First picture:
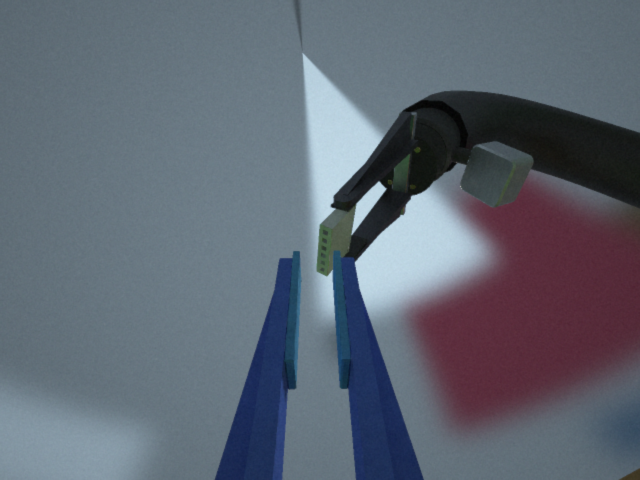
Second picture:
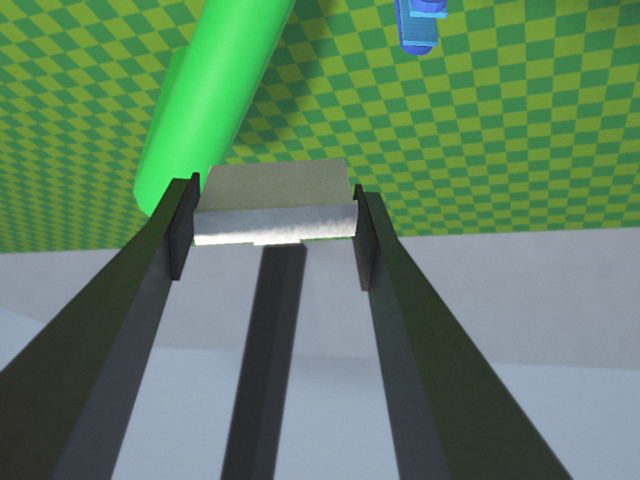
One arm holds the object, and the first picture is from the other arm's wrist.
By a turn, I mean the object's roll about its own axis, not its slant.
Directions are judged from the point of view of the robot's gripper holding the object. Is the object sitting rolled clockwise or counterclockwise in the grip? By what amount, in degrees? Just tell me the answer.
Counterclockwise, 8.0°
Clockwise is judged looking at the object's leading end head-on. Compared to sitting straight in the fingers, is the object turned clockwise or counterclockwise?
Clockwise
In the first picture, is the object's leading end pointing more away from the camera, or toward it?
Toward
